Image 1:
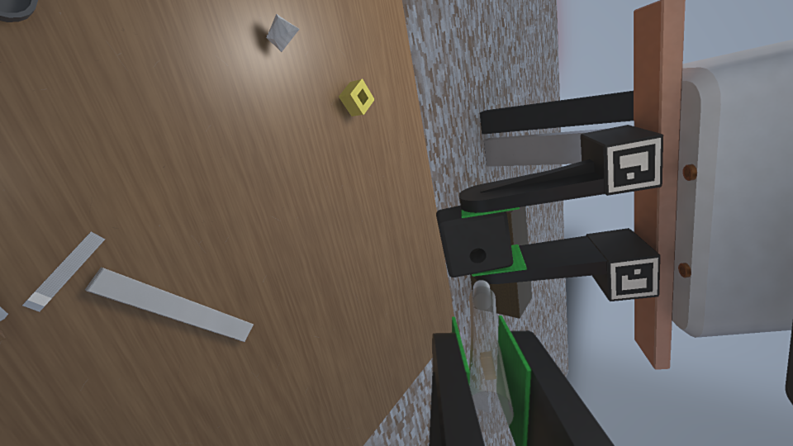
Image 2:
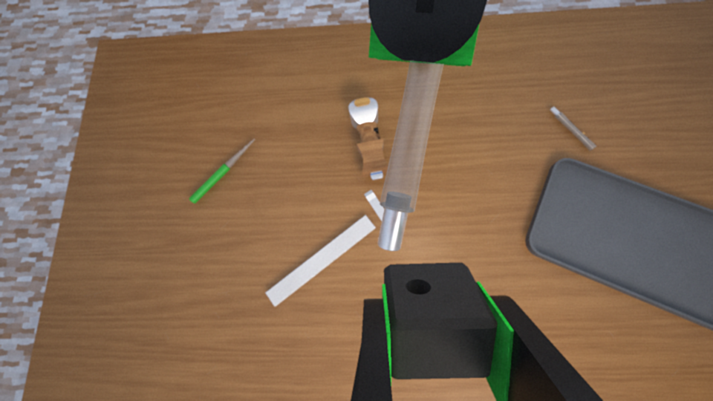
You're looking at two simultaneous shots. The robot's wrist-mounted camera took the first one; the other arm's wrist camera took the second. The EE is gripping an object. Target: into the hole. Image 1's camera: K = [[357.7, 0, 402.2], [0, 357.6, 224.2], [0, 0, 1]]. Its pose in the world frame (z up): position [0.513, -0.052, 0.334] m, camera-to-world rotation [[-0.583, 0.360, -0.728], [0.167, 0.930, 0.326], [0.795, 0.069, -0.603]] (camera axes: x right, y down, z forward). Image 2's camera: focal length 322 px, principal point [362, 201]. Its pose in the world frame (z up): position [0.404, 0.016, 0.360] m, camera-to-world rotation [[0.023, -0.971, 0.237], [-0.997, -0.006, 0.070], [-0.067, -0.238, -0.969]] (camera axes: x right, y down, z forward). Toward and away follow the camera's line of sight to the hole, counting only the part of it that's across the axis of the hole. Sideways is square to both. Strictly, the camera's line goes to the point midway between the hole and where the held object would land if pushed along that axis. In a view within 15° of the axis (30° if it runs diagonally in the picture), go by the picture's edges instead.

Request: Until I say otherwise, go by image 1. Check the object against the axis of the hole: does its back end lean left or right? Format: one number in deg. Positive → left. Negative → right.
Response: 6
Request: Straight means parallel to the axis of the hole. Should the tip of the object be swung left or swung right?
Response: It should be swung left.
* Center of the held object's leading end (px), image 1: [481, 287]
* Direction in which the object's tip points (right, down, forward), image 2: [-0.17, 0.96, 0.23]
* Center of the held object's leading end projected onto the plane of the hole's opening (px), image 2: [389, 283]
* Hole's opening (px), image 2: [418, 286]
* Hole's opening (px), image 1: [477, 255]
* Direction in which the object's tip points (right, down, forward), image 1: [0.19, -0.18, 0.97]
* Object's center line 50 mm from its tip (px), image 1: [486, 367]
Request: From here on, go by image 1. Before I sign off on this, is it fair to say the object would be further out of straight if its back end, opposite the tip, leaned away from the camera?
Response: No
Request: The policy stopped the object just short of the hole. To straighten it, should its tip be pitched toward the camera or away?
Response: Its tip should be pitched toward the camera.
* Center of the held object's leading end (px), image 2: [388, 246]
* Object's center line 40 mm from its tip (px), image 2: [424, 73]
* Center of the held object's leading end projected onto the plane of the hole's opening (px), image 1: [476, 273]
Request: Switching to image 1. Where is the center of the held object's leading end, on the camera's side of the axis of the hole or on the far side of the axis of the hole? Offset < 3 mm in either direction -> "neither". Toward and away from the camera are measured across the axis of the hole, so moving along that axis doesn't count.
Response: Far side
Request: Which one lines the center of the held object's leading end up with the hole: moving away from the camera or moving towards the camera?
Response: Towards
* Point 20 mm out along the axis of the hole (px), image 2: [420, 213]
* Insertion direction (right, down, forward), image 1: [0.01, -0.35, 0.94]
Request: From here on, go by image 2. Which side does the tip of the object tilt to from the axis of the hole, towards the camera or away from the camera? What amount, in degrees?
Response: Towards, 9°
